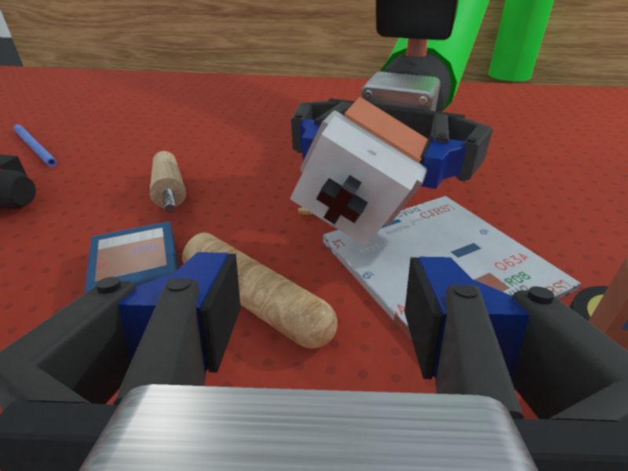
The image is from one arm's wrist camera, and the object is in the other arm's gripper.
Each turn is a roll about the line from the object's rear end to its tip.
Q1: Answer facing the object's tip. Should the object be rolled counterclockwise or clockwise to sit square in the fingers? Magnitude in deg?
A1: 25 degrees counterclockwise

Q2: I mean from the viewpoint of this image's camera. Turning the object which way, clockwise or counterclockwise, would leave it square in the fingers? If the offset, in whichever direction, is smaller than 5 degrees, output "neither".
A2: Counterclockwise

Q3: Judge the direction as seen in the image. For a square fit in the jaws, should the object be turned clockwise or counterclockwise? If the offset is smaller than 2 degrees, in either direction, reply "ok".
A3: Counterclockwise

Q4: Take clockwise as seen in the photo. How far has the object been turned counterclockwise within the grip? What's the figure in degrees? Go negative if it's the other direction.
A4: -25
